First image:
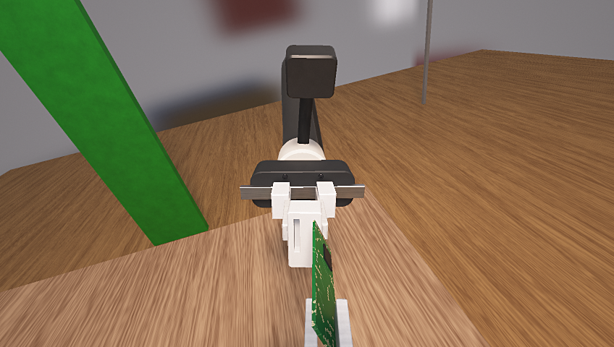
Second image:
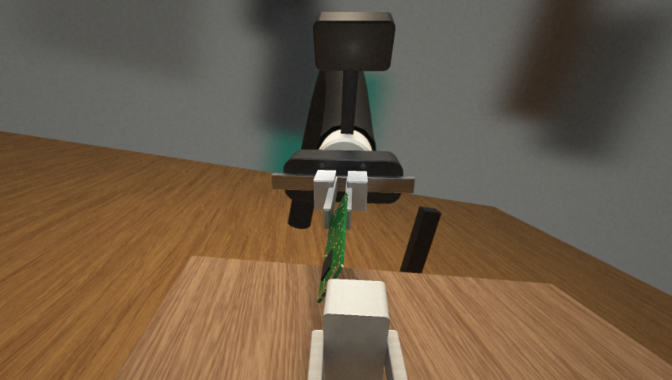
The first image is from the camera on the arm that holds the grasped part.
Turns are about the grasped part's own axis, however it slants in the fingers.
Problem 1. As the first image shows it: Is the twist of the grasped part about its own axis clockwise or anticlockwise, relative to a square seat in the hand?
anticlockwise
